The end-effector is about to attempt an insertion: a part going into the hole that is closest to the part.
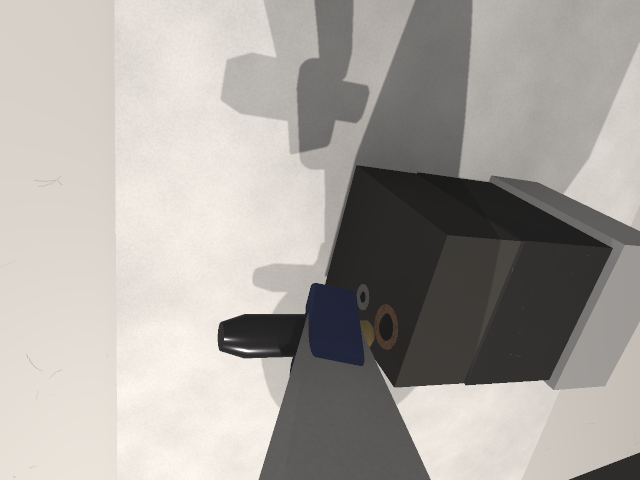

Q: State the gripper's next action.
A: Shift the part 2.4 mm up in the image and 4.2 mm away from the camera. Then slide it straight in.
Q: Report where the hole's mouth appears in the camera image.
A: [385, 326]
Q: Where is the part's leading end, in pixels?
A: [370, 334]
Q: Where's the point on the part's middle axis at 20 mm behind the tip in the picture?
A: [313, 334]
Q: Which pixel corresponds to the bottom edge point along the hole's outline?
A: [386, 340]
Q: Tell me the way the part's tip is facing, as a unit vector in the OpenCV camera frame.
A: [0.92, 0.06, 0.39]
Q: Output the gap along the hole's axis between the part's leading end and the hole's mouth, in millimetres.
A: 8.6 mm
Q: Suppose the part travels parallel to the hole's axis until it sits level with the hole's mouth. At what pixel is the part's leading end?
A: [392, 333]
